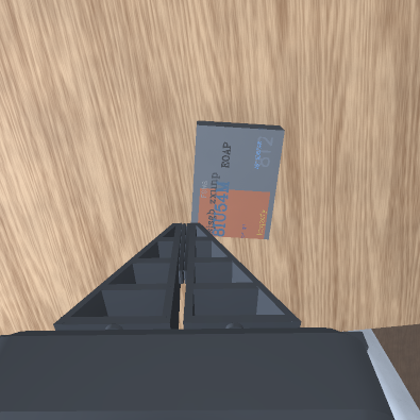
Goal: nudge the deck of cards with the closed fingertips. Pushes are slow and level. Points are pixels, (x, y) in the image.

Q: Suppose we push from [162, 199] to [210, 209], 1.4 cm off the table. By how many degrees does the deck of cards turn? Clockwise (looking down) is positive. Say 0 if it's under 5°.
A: -21
